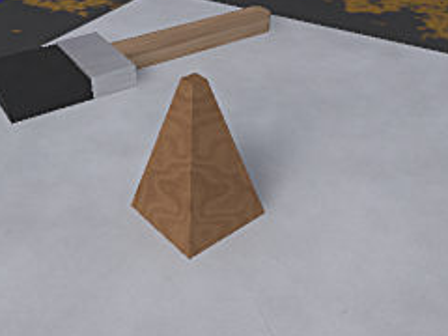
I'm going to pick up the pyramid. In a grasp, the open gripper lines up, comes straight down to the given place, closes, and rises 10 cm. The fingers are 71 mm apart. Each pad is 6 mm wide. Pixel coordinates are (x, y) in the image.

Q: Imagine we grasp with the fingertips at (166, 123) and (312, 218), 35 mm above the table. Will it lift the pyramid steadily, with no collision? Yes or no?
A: Yes
